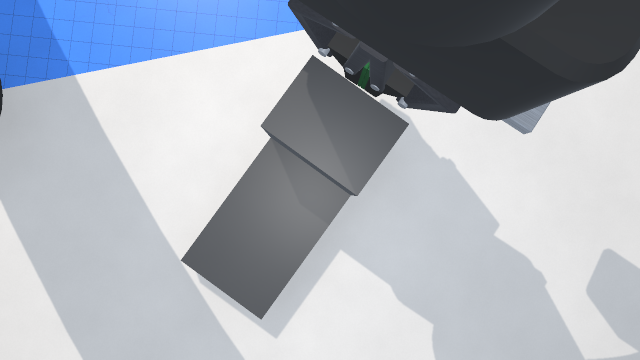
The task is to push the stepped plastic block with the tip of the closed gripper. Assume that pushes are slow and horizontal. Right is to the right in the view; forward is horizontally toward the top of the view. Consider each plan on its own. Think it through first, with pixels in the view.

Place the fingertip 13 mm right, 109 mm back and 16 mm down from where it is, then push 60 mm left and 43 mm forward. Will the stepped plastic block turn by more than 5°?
Center of mass: [307, 170]
Path: [391, 272] to [285, 195]
Looking along the push, its line passes 18 mm left of the center of mass.
Pushing on the left turns it clockwise.
Answer: Yes.

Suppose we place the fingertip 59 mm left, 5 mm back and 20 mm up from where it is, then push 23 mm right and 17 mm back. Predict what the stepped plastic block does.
Center of mass: [307, 170]
Path: [252, 66] to [300, 101]
Looking along the push, its line passes 24 mm left of the center of mass.
Pushing on the left turns it clockwise.
Answer: It slides, and turns clockwise by about 15° (seen from above).

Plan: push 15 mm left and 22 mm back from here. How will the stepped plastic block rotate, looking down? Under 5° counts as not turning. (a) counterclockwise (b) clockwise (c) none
Center of mass: [307, 170]
Path: [371, 70] to [343, 112]
The line of the push goes through the center of mass.
That leaves almost no lever to turn it.
Answer: c

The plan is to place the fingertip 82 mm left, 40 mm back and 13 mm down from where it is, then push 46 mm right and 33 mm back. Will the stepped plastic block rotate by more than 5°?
Center of mass: [307, 170]
Path: [221, 148] to [303, 208]
Looking along the push, its line passes 18 mm right of the center of mass.
Pushing on the right turns it counterclockwise.
Answer: Yes

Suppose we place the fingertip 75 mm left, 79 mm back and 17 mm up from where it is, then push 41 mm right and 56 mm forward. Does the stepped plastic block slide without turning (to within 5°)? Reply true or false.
Center of mass: [307, 170]
Path: [219, 223] to [306, 104]
Looking along the push, its line passes 18 mm left of the center of mass.
Pushing on the left turns it clockwise.
Answer: false
